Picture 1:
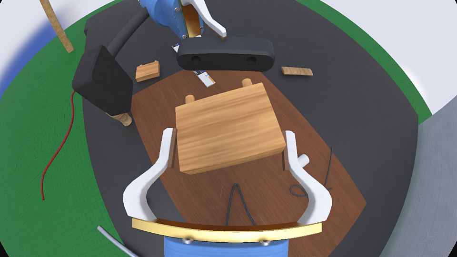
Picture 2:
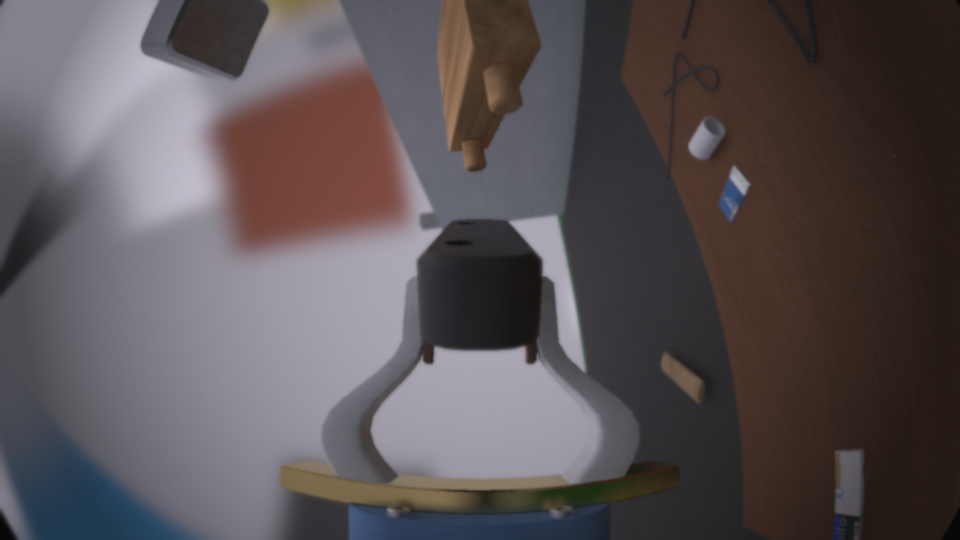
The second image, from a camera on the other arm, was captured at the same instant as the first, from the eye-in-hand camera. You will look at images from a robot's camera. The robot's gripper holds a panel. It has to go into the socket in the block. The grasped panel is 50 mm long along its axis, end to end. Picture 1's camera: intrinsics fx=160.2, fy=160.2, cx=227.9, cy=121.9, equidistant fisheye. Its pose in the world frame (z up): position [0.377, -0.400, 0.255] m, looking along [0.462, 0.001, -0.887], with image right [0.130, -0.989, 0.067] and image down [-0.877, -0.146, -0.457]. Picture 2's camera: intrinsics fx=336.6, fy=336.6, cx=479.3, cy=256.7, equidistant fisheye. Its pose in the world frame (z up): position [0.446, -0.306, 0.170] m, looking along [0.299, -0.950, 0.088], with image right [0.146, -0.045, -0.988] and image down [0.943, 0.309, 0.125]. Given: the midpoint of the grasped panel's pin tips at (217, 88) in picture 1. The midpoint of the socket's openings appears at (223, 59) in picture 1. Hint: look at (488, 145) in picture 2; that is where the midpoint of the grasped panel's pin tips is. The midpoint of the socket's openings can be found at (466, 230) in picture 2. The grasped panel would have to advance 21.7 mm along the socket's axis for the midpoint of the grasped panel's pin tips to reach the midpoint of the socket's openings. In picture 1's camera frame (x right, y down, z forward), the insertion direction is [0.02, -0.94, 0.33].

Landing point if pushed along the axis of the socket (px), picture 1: (219, 64)
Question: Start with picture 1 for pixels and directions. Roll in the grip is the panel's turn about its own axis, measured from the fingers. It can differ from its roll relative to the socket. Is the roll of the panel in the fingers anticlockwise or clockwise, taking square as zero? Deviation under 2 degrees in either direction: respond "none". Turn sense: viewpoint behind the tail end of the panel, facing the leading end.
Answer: Anticlockwise
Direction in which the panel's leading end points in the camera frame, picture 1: [-0.20, -0.87, 0.45]
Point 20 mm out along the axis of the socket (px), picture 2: (465, 153)
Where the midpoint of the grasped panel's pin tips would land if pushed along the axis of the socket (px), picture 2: (487, 232)
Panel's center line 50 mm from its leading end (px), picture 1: (233, 162)
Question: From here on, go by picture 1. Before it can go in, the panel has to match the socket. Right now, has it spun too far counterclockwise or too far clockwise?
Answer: counterclockwise
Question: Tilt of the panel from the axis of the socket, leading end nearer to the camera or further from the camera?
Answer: Further
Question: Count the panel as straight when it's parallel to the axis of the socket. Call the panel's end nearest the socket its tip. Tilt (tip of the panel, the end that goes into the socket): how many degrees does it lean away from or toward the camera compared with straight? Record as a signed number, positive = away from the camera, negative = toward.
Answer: 9°
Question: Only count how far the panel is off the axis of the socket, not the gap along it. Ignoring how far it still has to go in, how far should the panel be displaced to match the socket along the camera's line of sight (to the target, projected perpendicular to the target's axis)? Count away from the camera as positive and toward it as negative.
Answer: -6 mm
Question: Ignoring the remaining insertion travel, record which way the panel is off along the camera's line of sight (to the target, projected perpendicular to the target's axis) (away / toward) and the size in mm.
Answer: Away, 6 mm
